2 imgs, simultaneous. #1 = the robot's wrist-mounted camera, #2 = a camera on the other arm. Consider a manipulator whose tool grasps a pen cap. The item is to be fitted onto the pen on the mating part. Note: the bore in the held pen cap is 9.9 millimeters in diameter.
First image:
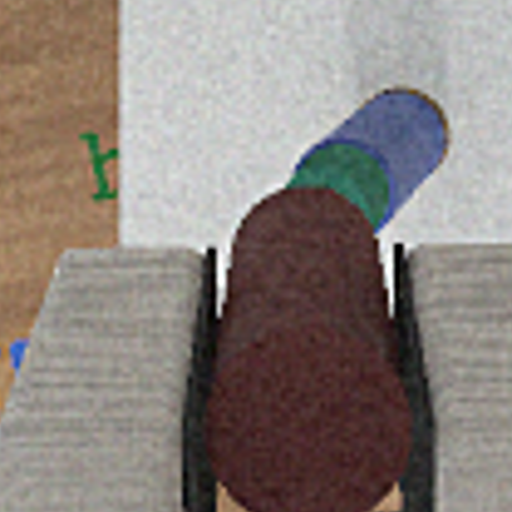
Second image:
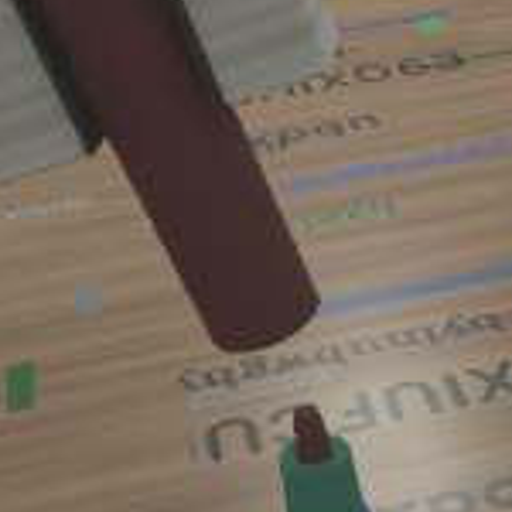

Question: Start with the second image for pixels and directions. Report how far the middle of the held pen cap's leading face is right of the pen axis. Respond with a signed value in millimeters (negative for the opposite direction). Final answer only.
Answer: -2.1
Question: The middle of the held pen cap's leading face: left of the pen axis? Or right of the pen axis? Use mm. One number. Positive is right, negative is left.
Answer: -2.1
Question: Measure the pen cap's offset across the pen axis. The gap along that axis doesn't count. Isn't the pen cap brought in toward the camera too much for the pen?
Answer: No
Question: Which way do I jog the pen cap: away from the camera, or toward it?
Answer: toward
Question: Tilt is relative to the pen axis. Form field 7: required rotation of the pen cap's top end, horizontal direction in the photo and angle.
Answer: Right, 13°
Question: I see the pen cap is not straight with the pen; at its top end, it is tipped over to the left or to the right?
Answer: It is tipped to the left.
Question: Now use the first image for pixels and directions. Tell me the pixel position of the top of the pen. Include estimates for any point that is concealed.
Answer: [308, 224]
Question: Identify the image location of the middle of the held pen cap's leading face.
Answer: [305, 259]
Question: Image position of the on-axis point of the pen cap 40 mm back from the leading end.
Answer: [307, 403]
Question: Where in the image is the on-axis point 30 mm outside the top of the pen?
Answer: [216, 312]
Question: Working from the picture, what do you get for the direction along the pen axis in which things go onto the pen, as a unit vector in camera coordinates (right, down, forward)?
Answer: [0.25, -0.12, 0.96]
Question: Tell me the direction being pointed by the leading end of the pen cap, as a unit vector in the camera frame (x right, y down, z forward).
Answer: [0.03, -0.11, 0.99]
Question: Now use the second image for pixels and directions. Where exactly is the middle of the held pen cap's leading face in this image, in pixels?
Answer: [267, 321]
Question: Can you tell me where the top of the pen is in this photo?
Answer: [306, 410]
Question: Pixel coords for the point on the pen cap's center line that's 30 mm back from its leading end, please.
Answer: [135, 48]
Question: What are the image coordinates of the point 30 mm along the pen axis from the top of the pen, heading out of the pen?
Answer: [253, 146]
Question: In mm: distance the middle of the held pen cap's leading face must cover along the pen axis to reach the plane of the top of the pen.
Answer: 11.0 mm
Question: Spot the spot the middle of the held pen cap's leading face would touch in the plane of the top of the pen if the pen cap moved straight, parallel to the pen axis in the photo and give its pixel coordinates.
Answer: [285, 410]
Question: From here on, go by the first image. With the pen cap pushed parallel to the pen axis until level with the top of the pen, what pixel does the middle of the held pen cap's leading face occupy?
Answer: [333, 230]
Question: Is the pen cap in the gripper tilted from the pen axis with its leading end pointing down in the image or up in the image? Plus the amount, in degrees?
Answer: down, 1 deg
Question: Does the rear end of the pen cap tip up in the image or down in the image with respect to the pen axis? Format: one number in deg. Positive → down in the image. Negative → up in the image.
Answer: -1
